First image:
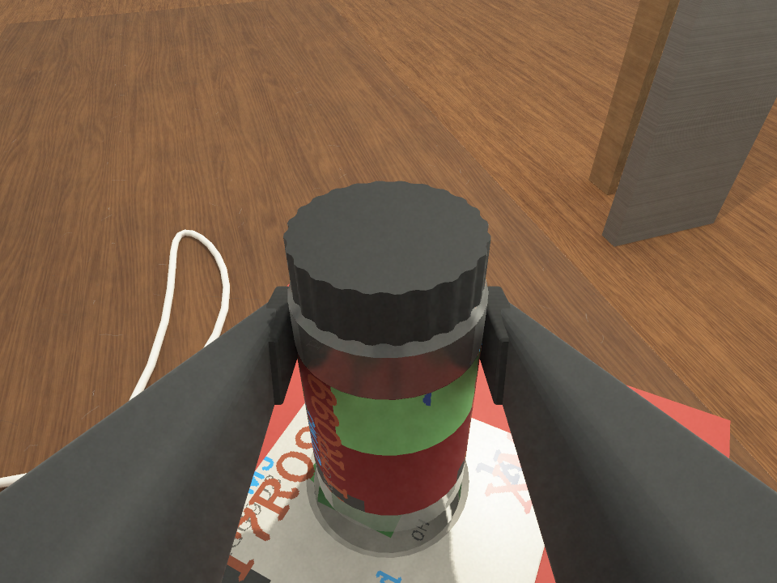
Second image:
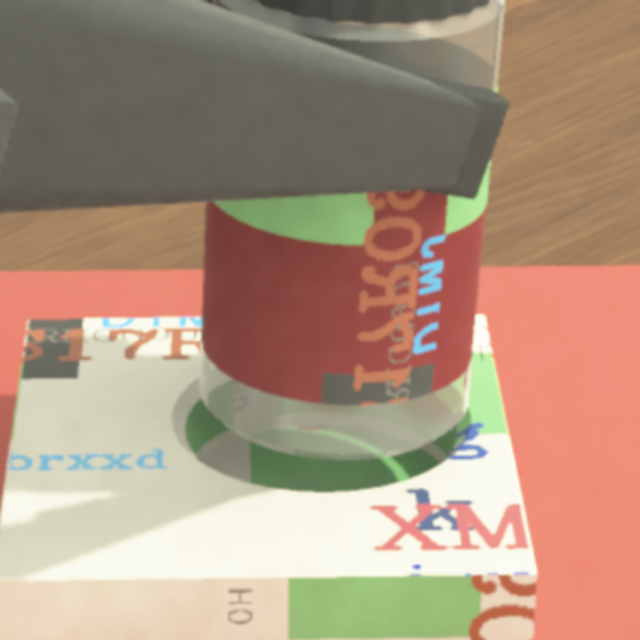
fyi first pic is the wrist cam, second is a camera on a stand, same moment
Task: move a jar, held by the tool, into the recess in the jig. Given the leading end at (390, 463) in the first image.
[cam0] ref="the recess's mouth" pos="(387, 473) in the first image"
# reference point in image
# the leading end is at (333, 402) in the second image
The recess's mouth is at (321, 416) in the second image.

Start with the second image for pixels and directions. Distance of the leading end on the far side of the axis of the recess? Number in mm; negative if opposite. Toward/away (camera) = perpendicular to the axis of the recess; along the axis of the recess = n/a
0.1
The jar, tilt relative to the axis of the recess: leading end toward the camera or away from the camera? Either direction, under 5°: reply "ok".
ok
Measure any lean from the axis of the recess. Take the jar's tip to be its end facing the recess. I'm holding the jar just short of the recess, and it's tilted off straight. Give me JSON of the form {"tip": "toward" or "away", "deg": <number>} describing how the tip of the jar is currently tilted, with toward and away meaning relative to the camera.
{"tip": "toward", "deg": 2}
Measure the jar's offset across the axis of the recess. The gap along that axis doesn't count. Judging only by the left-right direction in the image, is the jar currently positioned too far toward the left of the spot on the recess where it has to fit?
No
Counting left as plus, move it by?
1.8 mm
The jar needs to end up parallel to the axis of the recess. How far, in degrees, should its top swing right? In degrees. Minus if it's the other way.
-3
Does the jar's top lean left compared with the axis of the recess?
no
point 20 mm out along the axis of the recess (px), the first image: (387, 435)
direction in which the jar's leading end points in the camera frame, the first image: [0.01, 0.77, 0.63]
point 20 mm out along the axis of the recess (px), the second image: (322, 302)
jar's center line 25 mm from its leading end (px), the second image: (342, 256)
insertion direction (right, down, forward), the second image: [0.00, 0.86, 0.51]
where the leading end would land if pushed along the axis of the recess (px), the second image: (332, 416)
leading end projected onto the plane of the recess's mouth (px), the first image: (390, 468)
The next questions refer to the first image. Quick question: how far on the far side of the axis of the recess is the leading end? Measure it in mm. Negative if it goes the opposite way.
1.6
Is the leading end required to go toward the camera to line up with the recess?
yes
